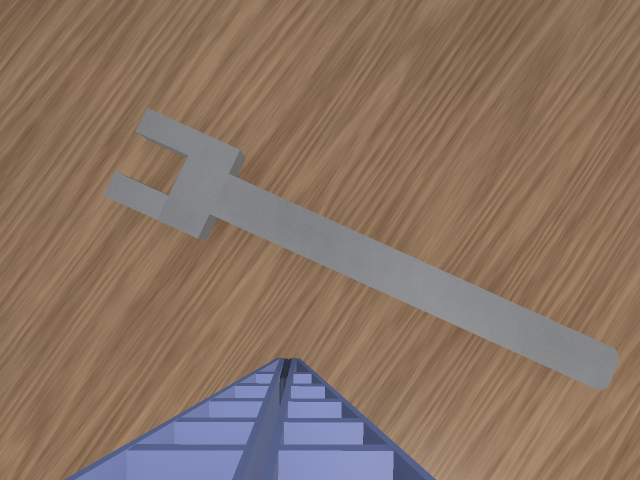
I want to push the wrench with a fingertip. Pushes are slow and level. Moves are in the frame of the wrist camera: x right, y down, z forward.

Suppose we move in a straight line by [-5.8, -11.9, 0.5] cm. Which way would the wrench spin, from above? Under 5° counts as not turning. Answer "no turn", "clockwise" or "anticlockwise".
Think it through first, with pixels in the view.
The push goes from [288, 370] to [158, 96].
In the view, it goes mostly up.
The center of mass is at [345, 251].
The push's line passes left of the center of mass.
Pushing up, left of the center of mass, turns it clockwise.
Answer: clockwise

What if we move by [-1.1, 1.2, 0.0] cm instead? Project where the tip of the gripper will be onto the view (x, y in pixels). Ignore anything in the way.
[262, 398]

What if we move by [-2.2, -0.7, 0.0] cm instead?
[236, 353]

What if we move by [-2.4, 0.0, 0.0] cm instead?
[230, 371]

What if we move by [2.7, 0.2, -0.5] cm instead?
[351, 379]
